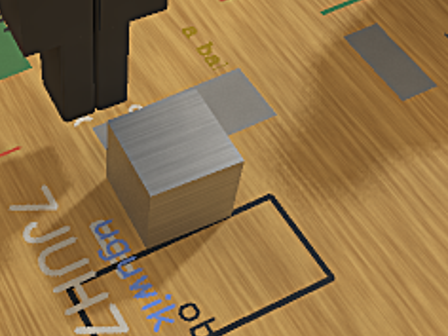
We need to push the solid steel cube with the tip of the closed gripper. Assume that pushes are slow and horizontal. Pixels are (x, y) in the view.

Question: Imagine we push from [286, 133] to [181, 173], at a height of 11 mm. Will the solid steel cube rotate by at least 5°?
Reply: No
